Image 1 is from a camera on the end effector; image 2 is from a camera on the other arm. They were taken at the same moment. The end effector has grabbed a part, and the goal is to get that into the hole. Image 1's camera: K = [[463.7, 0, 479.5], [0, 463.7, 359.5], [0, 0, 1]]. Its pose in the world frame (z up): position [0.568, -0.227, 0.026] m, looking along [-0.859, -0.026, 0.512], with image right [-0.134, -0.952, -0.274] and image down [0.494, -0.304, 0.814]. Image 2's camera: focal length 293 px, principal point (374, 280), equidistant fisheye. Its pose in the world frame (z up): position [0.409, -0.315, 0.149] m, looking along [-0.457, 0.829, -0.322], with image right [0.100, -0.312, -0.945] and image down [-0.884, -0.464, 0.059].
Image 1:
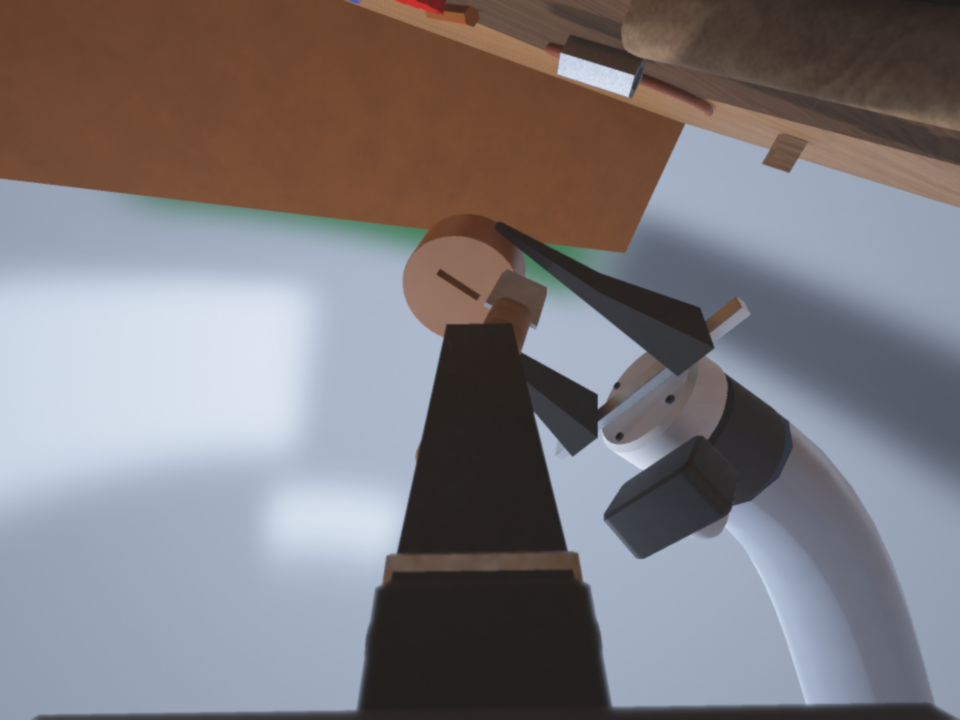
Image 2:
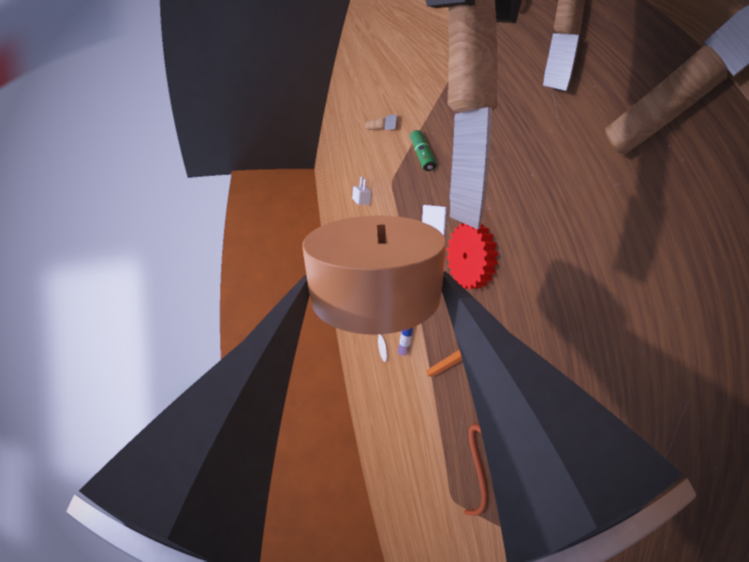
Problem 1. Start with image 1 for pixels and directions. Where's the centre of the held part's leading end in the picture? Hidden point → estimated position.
(526, 278)
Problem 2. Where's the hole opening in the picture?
(458, 284)
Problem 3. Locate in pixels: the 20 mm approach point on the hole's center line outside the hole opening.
(448, 307)
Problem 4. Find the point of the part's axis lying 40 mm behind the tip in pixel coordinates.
(508, 320)
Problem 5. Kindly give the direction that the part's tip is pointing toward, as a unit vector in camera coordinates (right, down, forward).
[0.23, -0.50, 0.84]
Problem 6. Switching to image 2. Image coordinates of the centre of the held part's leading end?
(463, 222)
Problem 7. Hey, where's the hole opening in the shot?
(382, 233)
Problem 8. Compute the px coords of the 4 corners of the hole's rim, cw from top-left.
(376, 224), (385, 224), (388, 243), (377, 244)
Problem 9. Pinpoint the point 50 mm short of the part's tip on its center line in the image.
(472, 72)
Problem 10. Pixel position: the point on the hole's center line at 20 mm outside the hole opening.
(381, 183)
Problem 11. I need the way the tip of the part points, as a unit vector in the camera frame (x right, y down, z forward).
[-0.03, 0.92, 0.39]
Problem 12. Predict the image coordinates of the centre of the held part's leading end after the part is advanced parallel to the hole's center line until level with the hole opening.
(460, 253)
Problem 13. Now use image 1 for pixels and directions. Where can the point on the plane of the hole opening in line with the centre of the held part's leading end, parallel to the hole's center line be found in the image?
(528, 266)
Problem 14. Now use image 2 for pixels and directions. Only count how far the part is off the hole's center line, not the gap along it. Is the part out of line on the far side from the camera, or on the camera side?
On the camera side, 15.4 mm.
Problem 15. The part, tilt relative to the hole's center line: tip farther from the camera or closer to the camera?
closer
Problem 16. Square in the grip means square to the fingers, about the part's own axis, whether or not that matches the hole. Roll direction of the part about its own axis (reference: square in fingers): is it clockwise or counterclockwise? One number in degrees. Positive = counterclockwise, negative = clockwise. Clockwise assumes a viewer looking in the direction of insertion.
-19
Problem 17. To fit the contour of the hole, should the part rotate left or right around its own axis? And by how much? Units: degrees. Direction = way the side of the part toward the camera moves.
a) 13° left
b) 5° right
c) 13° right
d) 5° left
a
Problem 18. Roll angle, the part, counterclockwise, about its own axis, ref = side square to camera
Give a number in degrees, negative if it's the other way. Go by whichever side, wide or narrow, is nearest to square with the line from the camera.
32
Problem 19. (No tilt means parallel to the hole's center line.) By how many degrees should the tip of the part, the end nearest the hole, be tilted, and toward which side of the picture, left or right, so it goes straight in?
2° to the right
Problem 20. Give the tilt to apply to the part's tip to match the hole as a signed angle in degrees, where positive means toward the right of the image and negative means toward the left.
+2°
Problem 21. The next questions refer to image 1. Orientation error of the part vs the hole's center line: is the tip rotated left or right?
right
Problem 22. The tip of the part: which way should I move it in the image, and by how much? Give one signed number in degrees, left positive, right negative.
5°
